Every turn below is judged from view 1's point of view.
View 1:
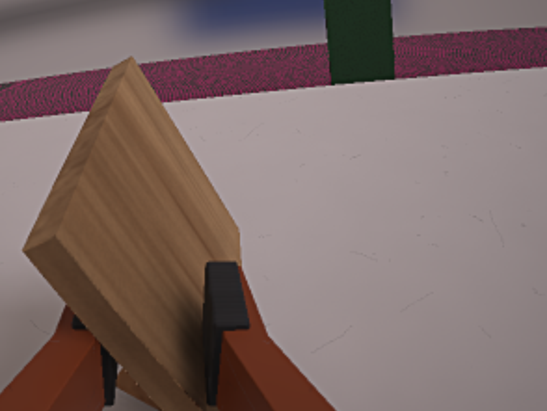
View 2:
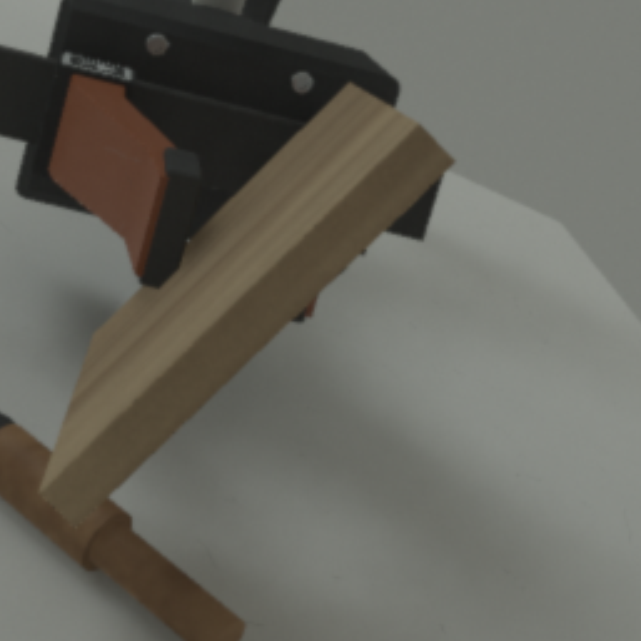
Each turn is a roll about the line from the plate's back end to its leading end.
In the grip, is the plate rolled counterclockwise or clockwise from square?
Counterclockwise

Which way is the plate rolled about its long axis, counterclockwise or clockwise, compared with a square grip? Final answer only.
Counterclockwise

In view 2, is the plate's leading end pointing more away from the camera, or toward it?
Toward
